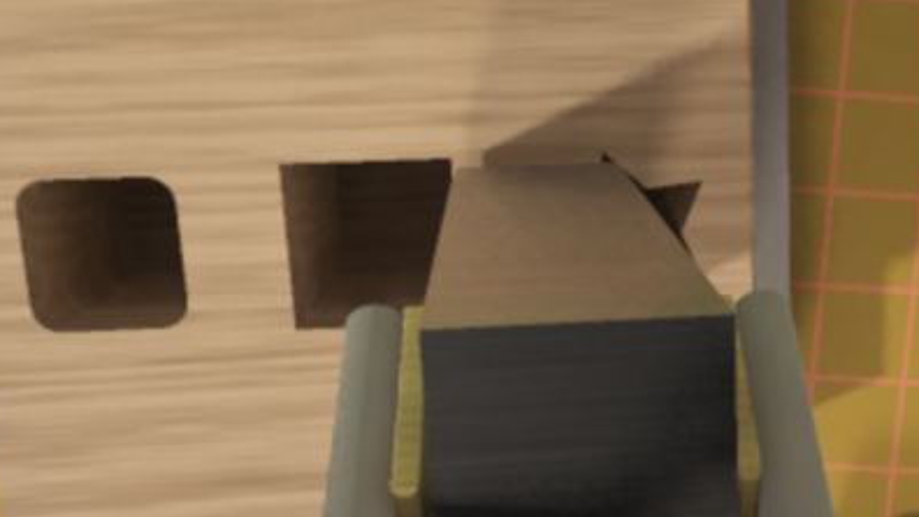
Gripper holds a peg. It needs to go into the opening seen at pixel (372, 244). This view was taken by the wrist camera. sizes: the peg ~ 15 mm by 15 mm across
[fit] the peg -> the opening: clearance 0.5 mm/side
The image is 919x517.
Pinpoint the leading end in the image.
(540, 244)

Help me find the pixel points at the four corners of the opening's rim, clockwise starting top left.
(278, 163), (451, 157), (463, 323), (295, 330)

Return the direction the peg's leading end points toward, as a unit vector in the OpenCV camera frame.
[-0.14, -0.26, 0.96]

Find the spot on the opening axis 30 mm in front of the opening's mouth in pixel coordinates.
(324, 308)

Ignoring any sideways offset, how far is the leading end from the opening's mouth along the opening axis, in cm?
Can't tell exactly from nearly end-on: probably 0 to 0.5 cm. A side view would help.

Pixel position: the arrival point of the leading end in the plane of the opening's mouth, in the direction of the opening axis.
(540, 240)

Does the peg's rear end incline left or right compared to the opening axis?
right

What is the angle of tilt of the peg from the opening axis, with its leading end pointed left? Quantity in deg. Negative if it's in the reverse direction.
2

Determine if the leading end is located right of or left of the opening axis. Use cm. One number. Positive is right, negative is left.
1.6

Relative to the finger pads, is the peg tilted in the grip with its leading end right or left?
left
